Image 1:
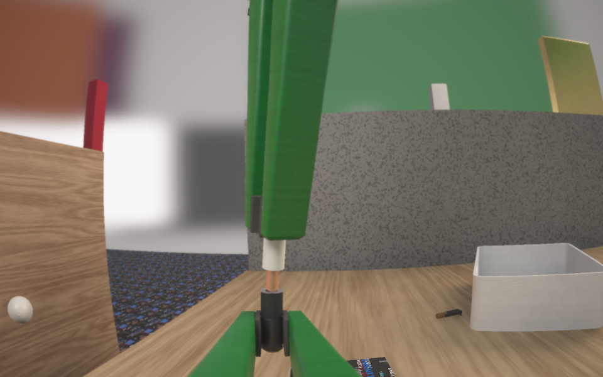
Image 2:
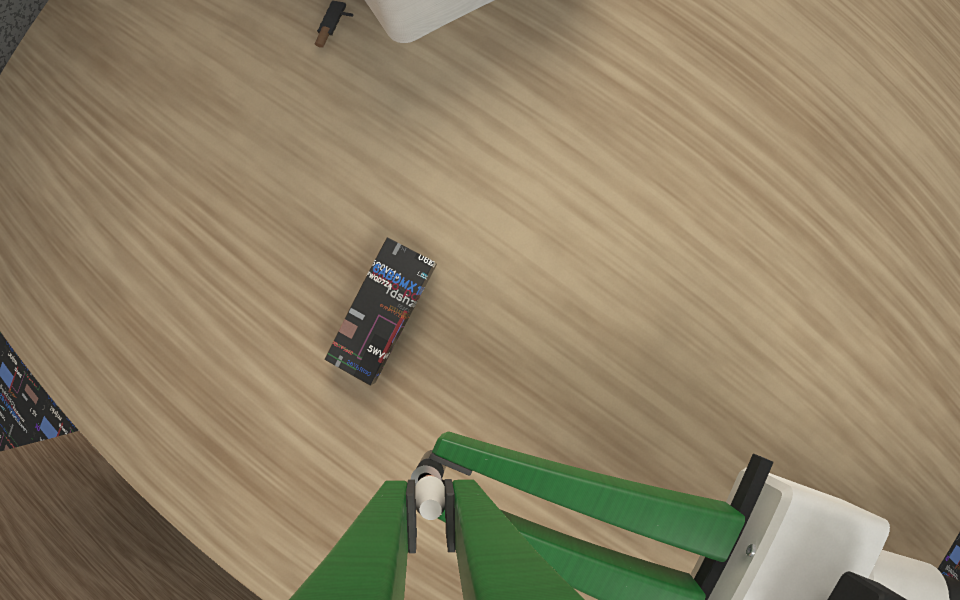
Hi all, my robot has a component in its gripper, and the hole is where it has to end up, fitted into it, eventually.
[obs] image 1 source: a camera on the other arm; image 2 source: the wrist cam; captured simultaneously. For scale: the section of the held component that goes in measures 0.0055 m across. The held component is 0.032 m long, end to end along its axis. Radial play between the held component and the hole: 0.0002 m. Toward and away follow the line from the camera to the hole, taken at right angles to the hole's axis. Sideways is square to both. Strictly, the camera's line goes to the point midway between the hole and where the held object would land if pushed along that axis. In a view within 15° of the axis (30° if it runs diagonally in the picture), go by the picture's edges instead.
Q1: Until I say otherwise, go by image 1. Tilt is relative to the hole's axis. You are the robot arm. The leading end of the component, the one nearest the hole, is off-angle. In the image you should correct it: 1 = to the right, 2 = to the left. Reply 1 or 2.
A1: 1
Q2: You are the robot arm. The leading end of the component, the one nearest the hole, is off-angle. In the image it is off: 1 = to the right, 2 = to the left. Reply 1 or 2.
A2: 2
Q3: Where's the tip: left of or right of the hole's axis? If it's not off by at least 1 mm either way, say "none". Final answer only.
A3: none
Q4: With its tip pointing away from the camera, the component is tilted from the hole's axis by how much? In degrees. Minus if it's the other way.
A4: 5.9
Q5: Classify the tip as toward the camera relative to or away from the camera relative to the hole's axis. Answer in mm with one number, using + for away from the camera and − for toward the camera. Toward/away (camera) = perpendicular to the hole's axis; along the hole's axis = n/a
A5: -1.4
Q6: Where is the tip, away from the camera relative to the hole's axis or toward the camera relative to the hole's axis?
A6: toward
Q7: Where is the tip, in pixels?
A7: [272, 290]
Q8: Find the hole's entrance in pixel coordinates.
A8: [271, 290]
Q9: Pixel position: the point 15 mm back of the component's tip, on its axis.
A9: [273, 259]
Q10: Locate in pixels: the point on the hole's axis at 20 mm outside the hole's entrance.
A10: [271, 247]
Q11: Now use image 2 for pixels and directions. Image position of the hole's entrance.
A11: [426, 480]
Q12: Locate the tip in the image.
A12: [429, 481]
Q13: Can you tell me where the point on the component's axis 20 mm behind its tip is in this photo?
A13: [430, 497]
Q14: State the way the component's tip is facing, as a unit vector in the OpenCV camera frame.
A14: [-0.10, 0.08, 0.99]
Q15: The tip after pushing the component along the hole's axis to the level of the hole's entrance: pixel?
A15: [429, 481]
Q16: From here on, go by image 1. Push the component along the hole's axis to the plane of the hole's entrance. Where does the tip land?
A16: [272, 291]
